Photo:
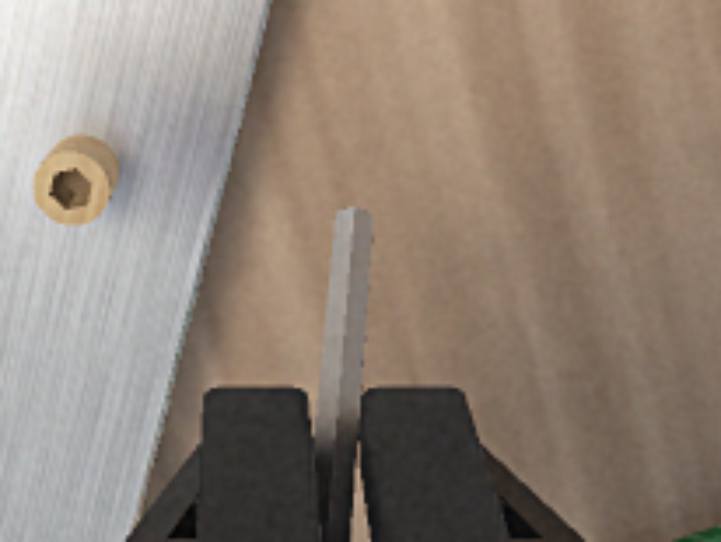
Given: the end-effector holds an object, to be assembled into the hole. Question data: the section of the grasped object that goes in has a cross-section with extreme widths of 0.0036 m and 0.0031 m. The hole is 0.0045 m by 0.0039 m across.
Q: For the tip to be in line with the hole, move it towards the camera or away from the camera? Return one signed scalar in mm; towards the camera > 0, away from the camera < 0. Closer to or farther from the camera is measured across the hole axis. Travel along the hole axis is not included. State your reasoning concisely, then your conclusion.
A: Tip at (354, 217), hole at (70, 189)
Gap along the axis ≈ 11.9 mm
Pushed straight in, it lands at (353, 170)
Its miss has a component of 102.5 px towards the camera
Scale that way ≈ 9.83 px/mm
Offset = 102.5 / 9.83 = 10.4 mm
=> -10.4
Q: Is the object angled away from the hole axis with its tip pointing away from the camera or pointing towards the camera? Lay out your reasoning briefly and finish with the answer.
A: If it were straight, the object would be seen about 22° from end-on
It's seen about 52° from end-on
Its tail end leans 52 - 22 = 30° away from the camera, so its tip points towards the camera
=> Towards
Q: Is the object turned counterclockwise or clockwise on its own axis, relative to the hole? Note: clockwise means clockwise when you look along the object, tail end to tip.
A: Counterclockwise
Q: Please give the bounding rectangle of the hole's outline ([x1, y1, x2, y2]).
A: [49, 168, 92, 209]
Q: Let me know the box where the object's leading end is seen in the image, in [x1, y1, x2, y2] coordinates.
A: [336, 204, 373, 230]
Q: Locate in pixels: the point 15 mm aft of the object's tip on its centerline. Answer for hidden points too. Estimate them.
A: (341, 373)
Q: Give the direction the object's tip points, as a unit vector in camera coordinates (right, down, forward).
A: [0.13, -0.68, 0.72]
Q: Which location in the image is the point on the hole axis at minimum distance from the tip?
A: (41, 237)
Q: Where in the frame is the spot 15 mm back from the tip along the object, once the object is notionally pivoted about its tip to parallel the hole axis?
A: (356, 294)
